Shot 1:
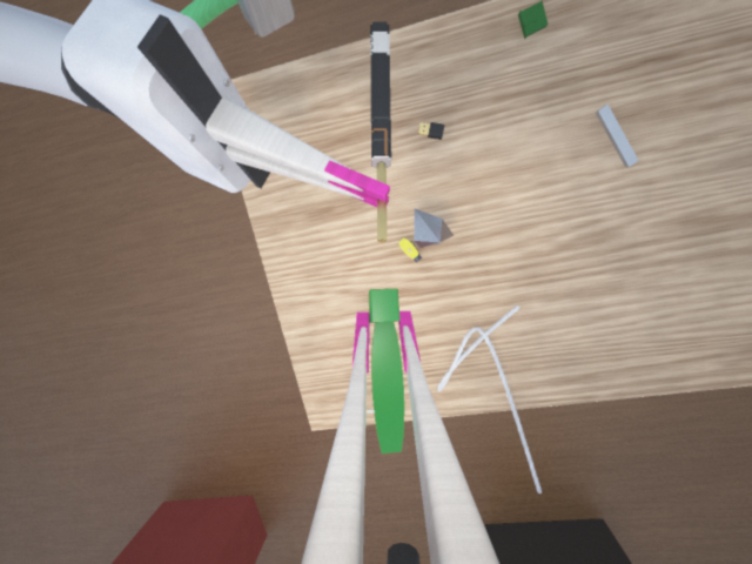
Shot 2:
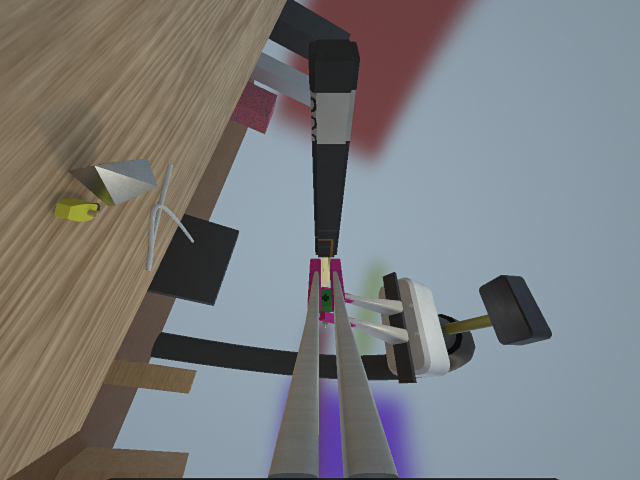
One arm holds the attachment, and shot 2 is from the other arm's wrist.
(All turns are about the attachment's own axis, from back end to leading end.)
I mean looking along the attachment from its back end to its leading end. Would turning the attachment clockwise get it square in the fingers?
no

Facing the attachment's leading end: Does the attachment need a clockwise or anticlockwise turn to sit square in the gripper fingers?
clockwise

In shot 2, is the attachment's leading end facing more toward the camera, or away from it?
toward
